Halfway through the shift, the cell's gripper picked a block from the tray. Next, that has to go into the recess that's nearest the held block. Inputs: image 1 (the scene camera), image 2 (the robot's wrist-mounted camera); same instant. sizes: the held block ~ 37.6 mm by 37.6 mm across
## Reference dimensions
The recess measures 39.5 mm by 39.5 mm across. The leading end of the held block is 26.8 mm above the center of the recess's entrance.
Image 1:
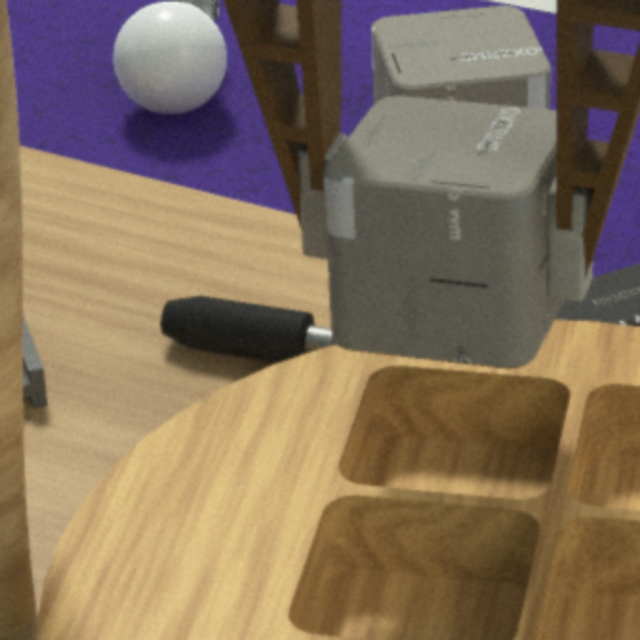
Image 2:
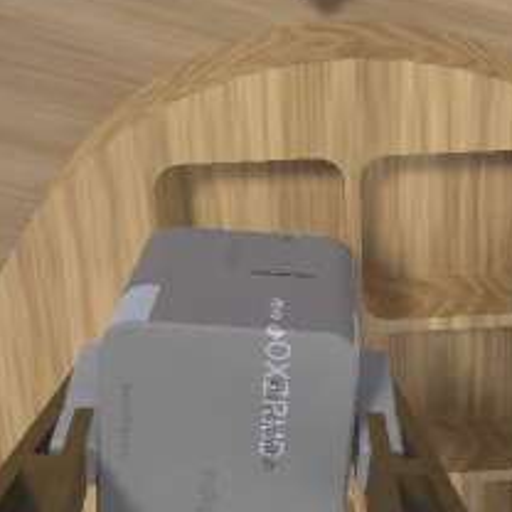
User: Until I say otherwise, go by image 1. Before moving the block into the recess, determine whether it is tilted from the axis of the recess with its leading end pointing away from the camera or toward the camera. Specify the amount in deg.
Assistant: 5° toward
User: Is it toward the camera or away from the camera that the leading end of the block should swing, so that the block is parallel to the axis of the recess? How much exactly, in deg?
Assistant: 5° away
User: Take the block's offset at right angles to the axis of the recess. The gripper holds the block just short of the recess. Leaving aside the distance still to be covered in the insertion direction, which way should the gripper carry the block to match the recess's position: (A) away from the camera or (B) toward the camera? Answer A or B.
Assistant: A
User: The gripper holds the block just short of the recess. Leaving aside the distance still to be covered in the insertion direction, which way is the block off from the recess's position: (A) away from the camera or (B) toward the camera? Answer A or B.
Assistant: B
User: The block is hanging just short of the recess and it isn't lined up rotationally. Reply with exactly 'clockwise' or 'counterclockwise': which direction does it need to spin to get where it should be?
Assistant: counterclockwise
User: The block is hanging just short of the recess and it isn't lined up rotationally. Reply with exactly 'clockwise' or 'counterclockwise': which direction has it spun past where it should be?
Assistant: clockwise
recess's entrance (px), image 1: (456, 429)
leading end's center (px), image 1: (454, 312)
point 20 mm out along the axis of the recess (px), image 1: (455, 341)
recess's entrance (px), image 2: (253, 246)
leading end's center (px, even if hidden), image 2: (246, 324)
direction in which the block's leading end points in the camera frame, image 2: [-0.02, -0.23, 0.97]
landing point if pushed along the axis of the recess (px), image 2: (253, 250)
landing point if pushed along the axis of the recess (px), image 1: (455, 432)
